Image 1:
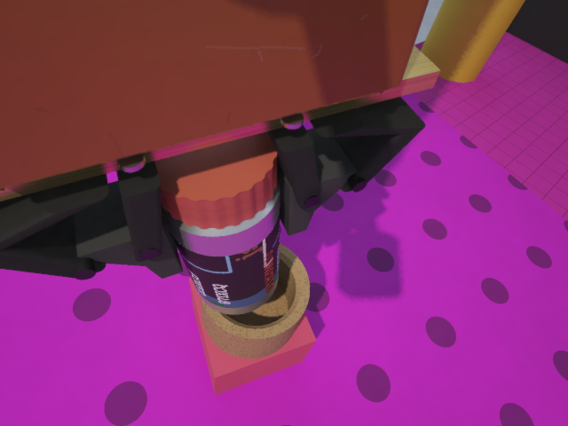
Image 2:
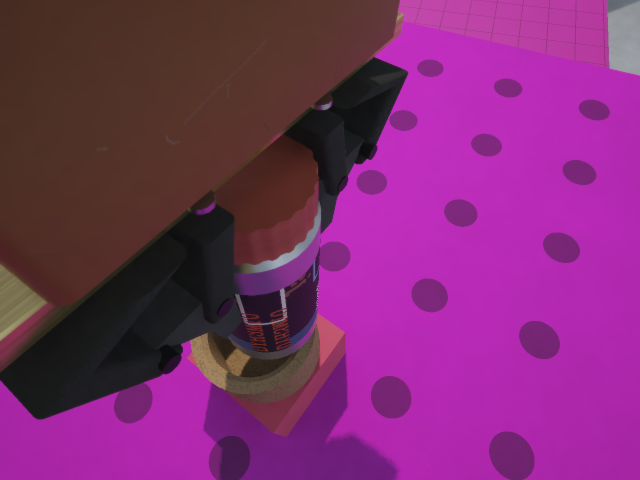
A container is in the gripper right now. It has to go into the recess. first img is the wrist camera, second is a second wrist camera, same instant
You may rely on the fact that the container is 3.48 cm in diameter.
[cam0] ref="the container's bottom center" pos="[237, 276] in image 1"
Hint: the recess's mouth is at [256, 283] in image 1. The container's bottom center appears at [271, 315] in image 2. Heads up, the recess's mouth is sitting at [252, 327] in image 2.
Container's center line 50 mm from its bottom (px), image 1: [223, 208]
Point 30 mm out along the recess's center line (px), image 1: [263, 247]
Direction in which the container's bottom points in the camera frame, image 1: [-0.02, 0.57, 0.82]
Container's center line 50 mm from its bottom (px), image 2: [256, 239]
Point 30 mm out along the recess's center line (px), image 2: [232, 300]
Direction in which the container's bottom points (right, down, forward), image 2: [-0.02, 0.57, 0.82]
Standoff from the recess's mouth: 4 mm
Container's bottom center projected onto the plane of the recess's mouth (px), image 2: [272, 318]
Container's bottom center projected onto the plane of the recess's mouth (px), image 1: [237, 279]
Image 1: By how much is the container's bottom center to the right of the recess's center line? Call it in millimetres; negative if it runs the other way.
-8
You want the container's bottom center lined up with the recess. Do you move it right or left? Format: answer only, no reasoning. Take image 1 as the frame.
Right
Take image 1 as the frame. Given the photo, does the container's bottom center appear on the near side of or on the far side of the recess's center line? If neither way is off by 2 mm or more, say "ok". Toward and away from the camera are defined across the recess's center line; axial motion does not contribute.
ok
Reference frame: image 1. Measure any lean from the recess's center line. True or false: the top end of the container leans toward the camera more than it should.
True
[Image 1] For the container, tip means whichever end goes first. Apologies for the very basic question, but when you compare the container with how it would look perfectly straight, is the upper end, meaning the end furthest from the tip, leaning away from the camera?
No
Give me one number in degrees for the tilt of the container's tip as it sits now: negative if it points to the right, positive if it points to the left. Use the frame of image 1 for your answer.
-7°
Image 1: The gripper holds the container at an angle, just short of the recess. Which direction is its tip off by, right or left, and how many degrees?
Right, 7 degrees
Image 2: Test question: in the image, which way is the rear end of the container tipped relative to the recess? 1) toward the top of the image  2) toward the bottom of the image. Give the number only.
1
